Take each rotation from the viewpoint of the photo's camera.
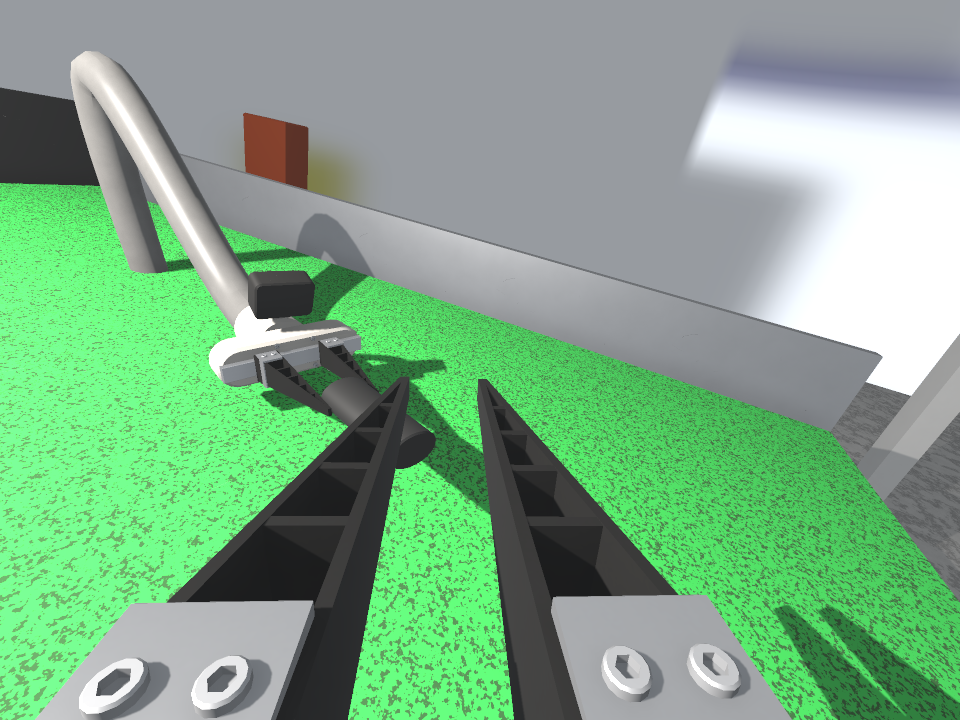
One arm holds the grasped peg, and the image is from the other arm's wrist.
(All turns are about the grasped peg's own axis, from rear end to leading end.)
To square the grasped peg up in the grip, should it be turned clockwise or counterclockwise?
counterclockwise
